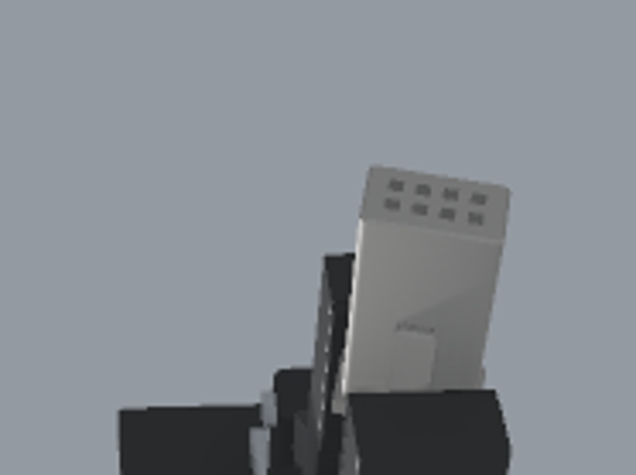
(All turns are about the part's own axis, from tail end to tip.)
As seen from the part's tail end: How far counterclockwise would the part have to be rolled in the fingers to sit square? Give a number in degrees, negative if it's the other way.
-16.5
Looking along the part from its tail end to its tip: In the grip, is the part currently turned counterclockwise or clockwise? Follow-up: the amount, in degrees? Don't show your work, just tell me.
16.5 deg counterclockwise
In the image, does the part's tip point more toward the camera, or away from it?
Toward
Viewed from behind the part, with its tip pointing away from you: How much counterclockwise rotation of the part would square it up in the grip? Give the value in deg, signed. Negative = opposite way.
-16.5
